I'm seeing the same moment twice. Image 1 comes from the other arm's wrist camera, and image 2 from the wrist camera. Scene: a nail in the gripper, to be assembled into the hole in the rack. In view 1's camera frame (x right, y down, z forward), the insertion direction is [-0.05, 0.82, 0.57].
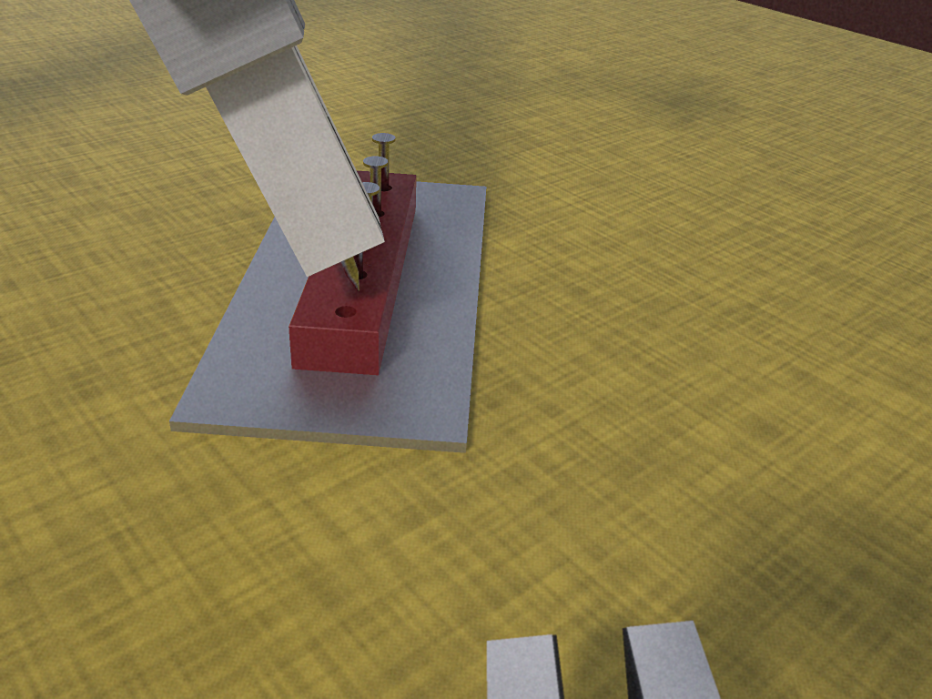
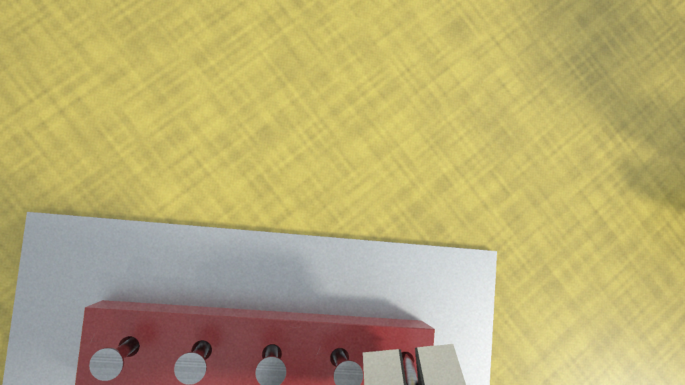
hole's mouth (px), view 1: (345, 311)
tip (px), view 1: (358, 290)
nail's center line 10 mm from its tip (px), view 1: (347, 259)
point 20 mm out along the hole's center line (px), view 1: (344, 252)
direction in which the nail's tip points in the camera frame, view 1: [0.27, 0.86, 0.43]
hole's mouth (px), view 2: (405, 361)
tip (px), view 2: (406, 354)
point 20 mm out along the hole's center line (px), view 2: (423, 379)
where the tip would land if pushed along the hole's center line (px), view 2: (401, 349)
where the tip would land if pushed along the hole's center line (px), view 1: (358, 309)
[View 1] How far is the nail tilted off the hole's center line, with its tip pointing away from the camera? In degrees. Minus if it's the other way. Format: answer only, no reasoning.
-10.7
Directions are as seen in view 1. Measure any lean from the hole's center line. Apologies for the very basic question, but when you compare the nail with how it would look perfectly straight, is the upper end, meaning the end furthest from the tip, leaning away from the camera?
Yes
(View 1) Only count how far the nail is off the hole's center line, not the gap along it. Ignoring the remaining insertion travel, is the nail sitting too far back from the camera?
Yes.
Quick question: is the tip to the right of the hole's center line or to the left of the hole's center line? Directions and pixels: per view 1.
right
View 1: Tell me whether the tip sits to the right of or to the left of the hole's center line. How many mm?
right, 3.8 mm
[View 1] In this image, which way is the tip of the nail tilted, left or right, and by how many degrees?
Right, 17.5 degrees
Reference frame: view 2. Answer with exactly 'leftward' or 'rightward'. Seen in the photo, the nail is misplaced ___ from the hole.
leftward
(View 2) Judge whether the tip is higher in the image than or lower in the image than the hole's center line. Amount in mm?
higher, 3.7 mm
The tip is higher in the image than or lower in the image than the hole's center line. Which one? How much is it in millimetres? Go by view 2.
higher, 3.7 mm
